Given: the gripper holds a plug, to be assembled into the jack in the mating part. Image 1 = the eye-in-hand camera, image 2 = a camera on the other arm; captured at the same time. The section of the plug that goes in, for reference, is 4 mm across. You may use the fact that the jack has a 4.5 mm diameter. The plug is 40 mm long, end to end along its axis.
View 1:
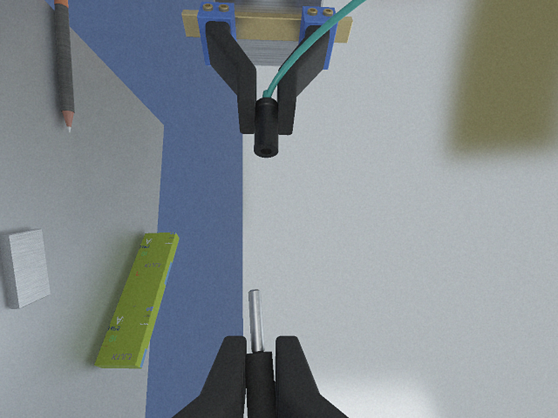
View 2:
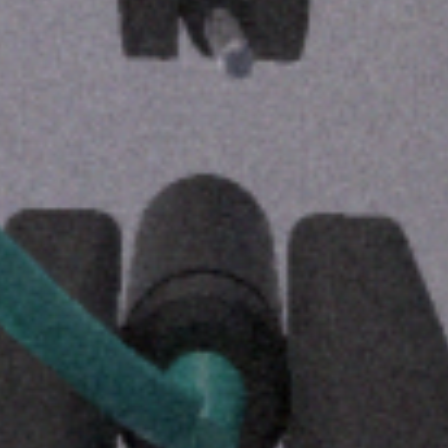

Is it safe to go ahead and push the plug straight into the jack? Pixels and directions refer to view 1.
Not yet. Swing the plug's rear end 5 deg left and 2 deg away from the camera, pivoting on its tip. Move the plug 3.3 mm right and 2.0 mm away from the camera. Then push it straight in.
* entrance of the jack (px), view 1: (266, 151)
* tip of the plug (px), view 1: (254, 290)
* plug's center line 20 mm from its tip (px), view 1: (258, 360)
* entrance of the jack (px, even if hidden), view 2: (203, 249)
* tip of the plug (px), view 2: (236, 62)
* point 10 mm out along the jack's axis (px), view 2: (204, 205)
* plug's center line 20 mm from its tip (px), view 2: (218, 21)
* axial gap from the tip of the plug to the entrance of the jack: 53.3 mm
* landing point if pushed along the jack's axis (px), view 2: (250, 219)
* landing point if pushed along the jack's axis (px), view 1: (257, 148)
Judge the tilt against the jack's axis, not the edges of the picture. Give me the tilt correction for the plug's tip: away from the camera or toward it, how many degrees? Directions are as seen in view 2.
Toward the camera, 3°
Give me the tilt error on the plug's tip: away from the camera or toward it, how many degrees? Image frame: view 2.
Away from the camera, 3°
